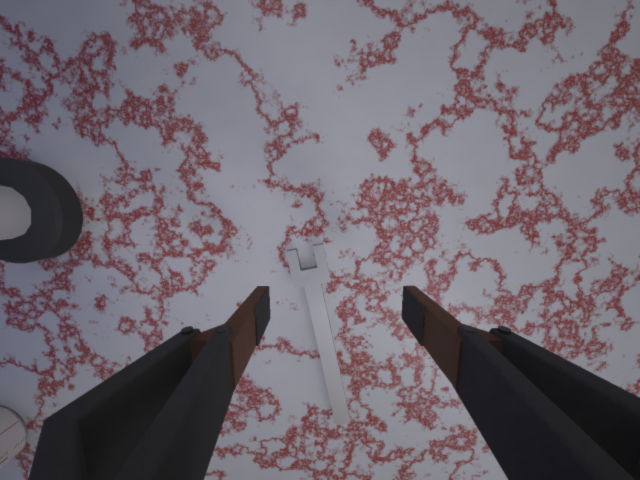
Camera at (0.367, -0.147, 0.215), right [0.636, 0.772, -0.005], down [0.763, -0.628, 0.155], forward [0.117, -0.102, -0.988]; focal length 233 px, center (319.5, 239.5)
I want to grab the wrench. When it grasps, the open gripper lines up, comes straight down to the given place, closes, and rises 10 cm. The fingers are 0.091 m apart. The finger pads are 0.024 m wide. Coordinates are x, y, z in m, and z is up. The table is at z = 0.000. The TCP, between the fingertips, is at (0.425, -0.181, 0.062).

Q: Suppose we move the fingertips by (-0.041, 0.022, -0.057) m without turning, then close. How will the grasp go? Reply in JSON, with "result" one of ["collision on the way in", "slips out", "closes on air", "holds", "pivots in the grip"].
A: {"result": "closes on air"}
